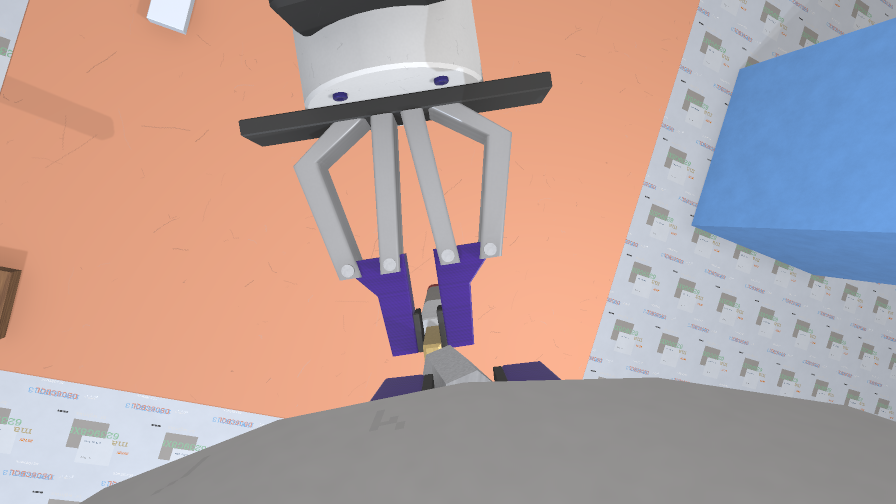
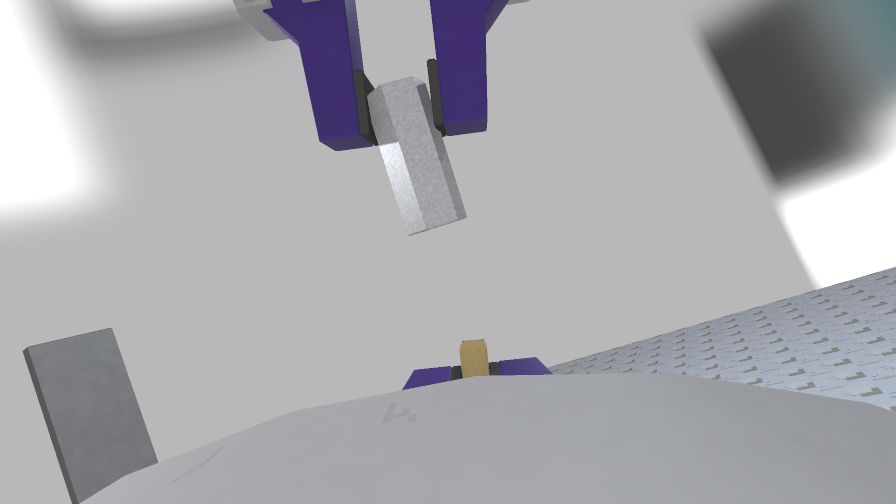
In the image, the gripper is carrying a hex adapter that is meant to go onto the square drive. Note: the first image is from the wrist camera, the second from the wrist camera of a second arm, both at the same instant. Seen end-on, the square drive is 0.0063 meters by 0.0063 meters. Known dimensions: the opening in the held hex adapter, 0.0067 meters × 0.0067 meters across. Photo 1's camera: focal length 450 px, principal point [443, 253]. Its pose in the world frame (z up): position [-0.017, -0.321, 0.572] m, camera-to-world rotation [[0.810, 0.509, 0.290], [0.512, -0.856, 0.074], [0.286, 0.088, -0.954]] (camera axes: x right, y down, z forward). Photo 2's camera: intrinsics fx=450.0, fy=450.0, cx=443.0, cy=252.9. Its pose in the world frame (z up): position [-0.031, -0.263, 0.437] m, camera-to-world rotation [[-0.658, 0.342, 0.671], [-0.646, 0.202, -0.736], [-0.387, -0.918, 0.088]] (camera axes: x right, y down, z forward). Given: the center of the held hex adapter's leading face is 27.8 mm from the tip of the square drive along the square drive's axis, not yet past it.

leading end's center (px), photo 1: [445, 370]
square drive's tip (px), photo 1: [432, 353]
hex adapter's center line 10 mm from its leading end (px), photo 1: [452, 378]
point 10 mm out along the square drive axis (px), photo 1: [431, 362]
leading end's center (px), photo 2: [437, 226]
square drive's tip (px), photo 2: [472, 341]
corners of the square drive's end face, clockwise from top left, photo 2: [461, 340], [483, 338], [483, 342], [461, 344]
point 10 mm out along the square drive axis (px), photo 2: [467, 299]
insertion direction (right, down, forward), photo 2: [0.11, 0.99, -0.01]
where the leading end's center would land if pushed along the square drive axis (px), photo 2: [451, 346]
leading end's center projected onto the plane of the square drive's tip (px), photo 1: [445, 343]
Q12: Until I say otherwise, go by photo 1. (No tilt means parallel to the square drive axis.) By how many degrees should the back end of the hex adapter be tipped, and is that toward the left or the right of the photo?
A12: 10°, toward the left.
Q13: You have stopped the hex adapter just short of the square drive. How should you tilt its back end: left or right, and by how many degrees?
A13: Left, 10°
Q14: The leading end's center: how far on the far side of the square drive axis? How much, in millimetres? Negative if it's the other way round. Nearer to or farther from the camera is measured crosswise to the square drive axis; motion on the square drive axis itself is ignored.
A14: -3.8
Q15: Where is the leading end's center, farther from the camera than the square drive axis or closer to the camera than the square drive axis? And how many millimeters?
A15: 3.8 mm closer
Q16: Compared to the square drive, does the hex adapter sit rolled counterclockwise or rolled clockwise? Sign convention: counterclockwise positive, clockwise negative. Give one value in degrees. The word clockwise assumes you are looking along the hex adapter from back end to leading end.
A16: -16
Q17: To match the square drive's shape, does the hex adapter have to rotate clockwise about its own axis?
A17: no
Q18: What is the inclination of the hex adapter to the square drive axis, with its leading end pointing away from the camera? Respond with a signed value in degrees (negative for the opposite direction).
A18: +6
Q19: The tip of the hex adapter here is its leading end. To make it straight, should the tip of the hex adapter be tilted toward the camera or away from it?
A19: The tip should be tilted 6° toward the camera.
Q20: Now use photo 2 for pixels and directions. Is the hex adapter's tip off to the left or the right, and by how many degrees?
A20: The right, 11°
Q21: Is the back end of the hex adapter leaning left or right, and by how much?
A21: Left, 11°
